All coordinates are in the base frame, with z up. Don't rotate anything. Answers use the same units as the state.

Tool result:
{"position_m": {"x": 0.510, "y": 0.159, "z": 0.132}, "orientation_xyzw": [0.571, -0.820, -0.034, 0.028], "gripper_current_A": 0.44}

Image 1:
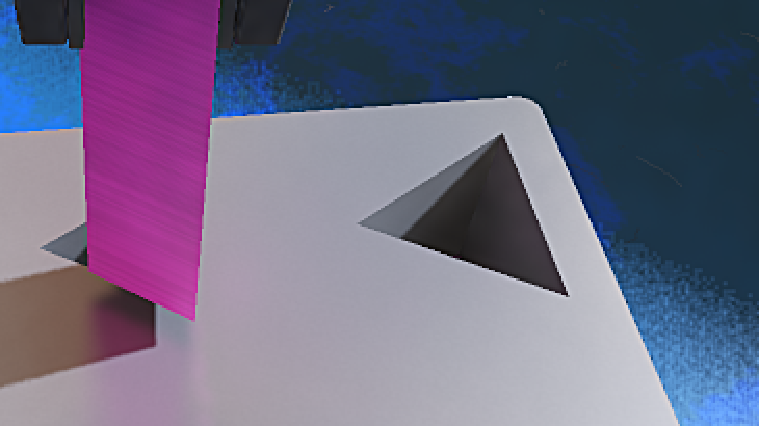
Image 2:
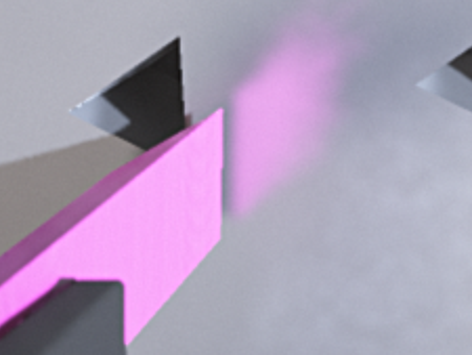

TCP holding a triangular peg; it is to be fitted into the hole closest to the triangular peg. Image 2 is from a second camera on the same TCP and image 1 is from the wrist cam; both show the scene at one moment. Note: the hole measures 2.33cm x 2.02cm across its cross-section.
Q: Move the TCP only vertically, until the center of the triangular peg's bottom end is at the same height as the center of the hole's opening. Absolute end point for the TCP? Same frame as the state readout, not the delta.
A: {"x": 0.510, "y": 0.159, "z": 0.127}

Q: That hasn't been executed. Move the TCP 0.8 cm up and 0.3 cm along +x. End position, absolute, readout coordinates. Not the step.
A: {"x": 0.513, "y": 0.159, "z": 0.140}
